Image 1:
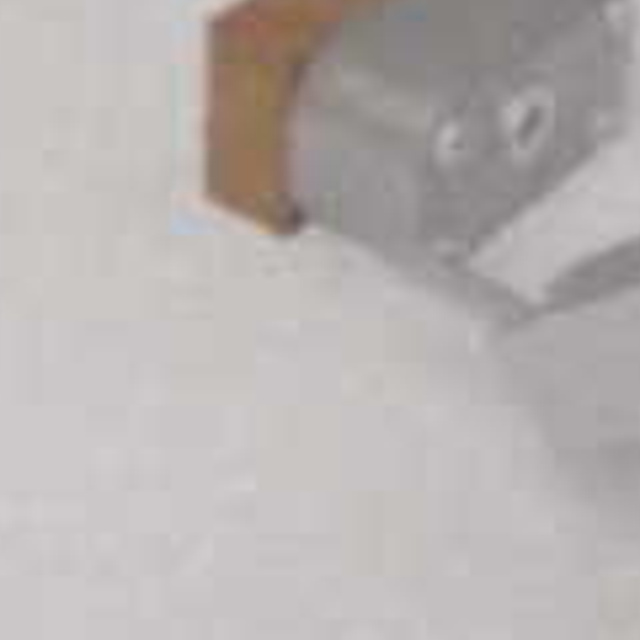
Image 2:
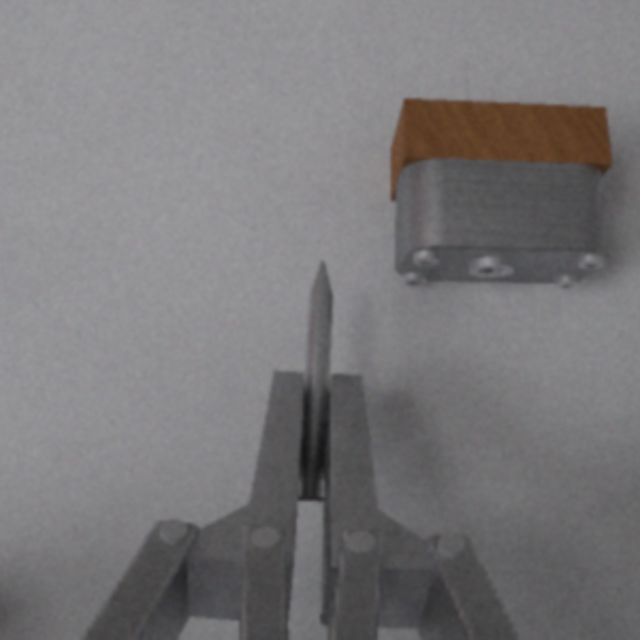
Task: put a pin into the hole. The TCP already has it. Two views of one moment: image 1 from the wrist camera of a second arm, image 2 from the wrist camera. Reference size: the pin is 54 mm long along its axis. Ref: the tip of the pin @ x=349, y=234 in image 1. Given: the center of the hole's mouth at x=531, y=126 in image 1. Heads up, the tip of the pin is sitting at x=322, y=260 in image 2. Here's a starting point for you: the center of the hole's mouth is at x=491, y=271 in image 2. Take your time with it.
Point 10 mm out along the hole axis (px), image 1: x=595, y=155
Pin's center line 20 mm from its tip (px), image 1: x=484, y=303
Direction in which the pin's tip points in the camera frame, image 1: [-0.75, -0.38, 0.54]
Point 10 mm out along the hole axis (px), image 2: x=492, y=313
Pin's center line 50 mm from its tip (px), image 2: x=310, y=484
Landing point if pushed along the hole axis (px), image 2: x=322, y=259
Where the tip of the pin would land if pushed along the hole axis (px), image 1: x=348, y=234

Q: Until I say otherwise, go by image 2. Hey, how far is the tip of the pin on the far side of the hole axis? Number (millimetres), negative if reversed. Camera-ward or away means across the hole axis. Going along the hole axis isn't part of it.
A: -10.2

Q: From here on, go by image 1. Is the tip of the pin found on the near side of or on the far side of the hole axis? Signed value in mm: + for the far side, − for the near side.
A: -33.5
